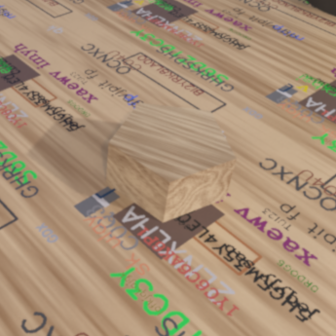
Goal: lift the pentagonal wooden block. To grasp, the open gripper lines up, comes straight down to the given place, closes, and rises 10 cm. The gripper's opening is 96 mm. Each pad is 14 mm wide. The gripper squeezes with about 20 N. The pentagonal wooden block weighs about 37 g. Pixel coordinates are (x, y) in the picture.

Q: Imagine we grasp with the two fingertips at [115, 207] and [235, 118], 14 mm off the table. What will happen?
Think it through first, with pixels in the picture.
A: Way in: clear.
The fingers overlap it by 12 mm from their tips.
Width at the pads: 56 mm
Once gripped, the pads press on it head-on.
Weight: about 37 g
Center of mass: [169, 157], 6 mm horizontally from the middle of where it's gripped
The pads can hold that.
Answer: It's held firmly, and lifts cleanly.
